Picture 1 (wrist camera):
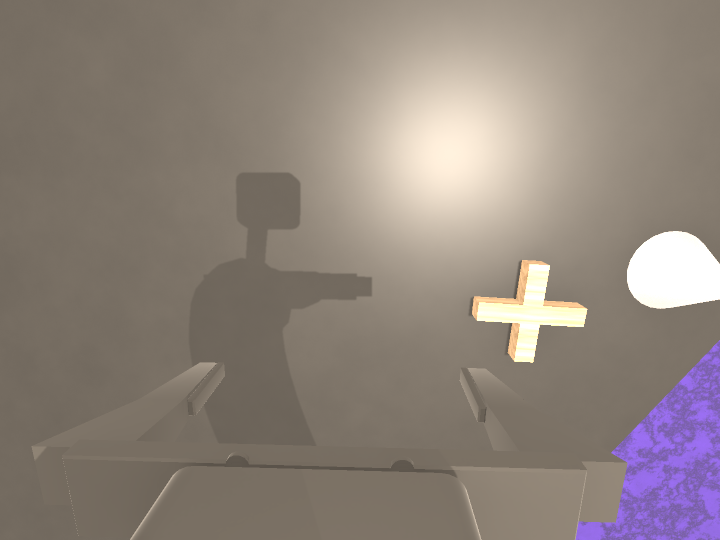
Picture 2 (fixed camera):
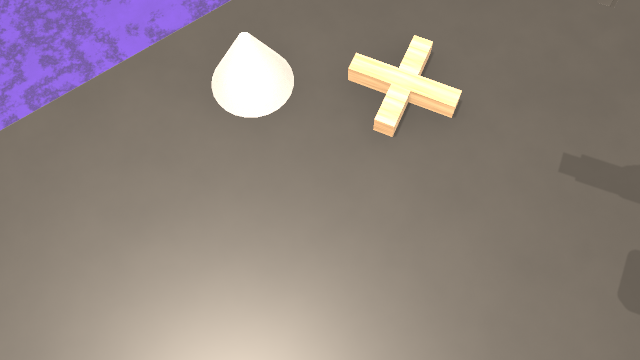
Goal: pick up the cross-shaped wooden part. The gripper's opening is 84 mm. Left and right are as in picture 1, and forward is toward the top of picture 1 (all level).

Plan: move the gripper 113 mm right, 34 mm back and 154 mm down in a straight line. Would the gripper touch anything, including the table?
No.
